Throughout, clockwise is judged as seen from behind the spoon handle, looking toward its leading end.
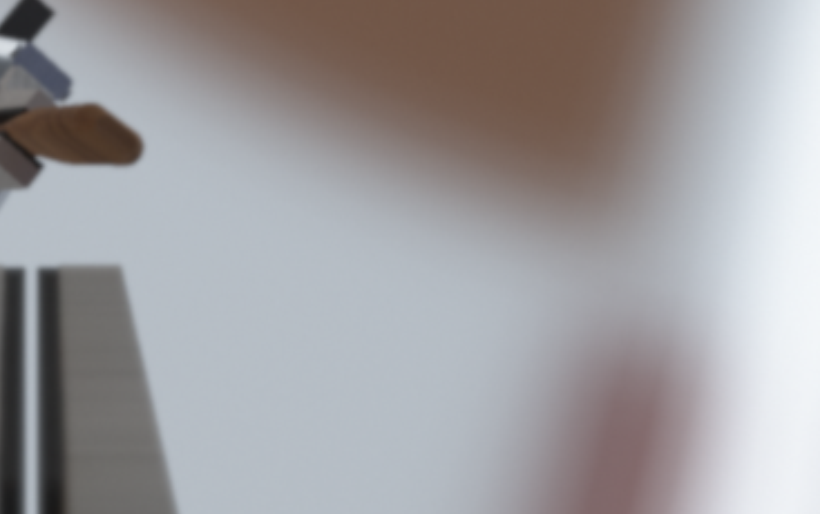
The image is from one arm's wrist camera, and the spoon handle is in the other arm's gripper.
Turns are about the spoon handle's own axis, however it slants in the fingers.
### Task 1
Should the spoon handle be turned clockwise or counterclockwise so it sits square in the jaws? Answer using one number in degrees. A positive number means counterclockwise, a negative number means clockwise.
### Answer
5
